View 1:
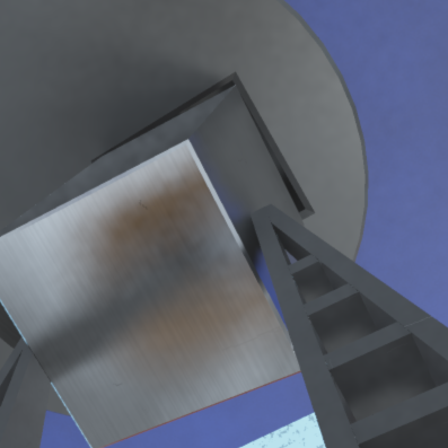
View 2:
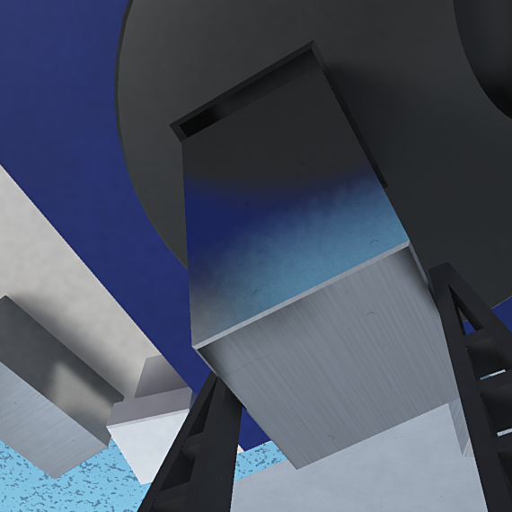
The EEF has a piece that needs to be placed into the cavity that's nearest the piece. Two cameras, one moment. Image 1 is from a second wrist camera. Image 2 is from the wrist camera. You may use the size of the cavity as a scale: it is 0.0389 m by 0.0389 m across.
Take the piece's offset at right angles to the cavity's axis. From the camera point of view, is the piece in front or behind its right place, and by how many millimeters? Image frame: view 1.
In front, 1.0 mm
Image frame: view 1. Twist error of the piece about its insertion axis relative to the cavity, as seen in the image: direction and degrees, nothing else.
clockwise 3°
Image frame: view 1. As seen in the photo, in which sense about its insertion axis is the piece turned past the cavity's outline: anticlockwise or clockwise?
clockwise
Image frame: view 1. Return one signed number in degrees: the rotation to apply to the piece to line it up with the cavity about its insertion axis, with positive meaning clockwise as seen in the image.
-3
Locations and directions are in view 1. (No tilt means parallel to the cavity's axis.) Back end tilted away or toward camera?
toward
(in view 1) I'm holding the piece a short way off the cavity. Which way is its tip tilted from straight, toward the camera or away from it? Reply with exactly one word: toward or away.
away
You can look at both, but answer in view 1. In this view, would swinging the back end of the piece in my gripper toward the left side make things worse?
Yes
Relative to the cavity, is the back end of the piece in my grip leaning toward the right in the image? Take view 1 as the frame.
No
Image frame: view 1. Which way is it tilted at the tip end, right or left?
right
